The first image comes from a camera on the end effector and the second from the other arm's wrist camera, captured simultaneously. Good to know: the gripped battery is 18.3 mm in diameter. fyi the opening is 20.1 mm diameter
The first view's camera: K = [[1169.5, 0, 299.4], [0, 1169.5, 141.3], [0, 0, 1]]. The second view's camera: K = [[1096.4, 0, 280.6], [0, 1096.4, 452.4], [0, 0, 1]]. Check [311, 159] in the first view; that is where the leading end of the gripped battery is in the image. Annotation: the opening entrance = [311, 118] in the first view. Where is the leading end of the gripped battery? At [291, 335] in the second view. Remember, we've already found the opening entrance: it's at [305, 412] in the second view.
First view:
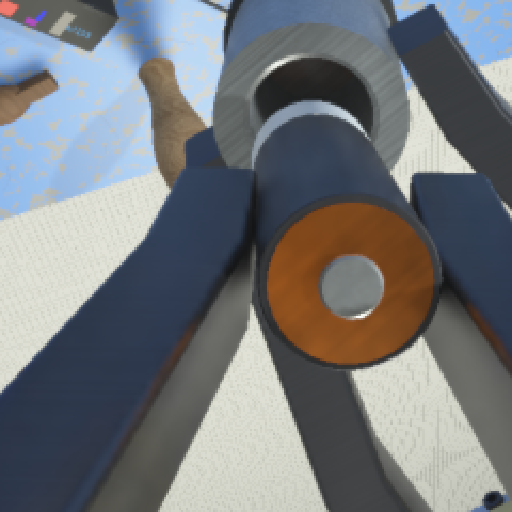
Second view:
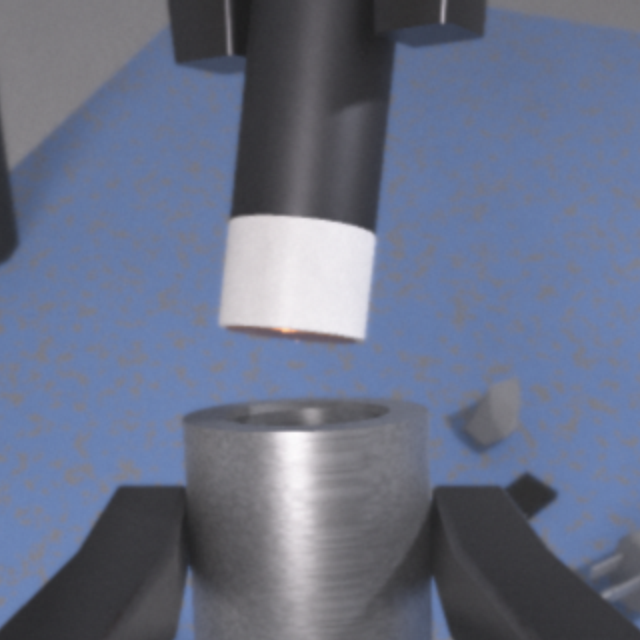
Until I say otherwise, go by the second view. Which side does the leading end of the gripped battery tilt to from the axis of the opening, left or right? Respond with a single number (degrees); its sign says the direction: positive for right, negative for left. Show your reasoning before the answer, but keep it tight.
Leading end at [291, 335]
30 mm back along its center line: [316, 94]
If it were straight, that would be at [281, 85]
The difference has a component of 34.9 px right
At about 8.2 px/mm, that's 34.9 / 8.2 = 4.3 mm
Its tail end leans asin(4.3 / 30) = 8° that way, so its leading end points left
Answer: -8

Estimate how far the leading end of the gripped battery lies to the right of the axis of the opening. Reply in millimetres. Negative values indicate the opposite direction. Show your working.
Leading end at [291, 335], opening at [305, 412]
Gap along the axis ≈ 10.1 mm
Pushed straight in, it lands at [294, 415]
Its miss has a component of 11.3 px left
Scale that way ≈ 7.83 px/mm
Offset = 11.3 / 7.83 = 1.4 mm
Answer: -1.4

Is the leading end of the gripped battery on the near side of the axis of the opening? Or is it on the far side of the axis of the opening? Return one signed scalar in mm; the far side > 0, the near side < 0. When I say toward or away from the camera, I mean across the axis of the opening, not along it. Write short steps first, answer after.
The second view: leading end at [291, 335], opening at [305, 412]
The first view: leading end at [311, 159], opening at [311, 118]
Let g be the gap along the axis, d the offset away from the second view's camera, and s the offset to the right in the second view
s ≈ -1.4 mm
In the second view it looks 9.6 mm out along the axis: 0.99 g + 0.14 d = 9.6
In the first view it looks 6.2 mm out along the axis: 0.33 g - 0.82 d - 0.46 s = 6.2
Solving: g = 10.1 mm, d = -2.7 mm
Answer: -2.7

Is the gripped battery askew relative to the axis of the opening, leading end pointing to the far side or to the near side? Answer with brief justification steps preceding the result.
If it were straight, the gripped battery would be seen about 86° from end-on
It's seen about 94° from end-on
Its tail end leans 94 - 86 = 8° to the far side, so its leading end points to the near side
Answer: near side

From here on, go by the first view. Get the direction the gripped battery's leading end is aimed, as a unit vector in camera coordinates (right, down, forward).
[-0.05, -0.17, 0.98]

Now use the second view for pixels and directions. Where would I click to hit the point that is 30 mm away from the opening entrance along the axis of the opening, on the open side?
[296, 173]

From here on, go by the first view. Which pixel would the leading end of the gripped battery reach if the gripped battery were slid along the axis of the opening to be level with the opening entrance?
[311, 136]

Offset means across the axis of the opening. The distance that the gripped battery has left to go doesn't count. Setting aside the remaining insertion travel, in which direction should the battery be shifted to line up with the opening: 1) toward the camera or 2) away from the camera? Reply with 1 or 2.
1

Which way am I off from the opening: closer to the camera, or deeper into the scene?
Deeper into the scene.

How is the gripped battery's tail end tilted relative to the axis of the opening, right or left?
right

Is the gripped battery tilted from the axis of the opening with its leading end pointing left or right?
left
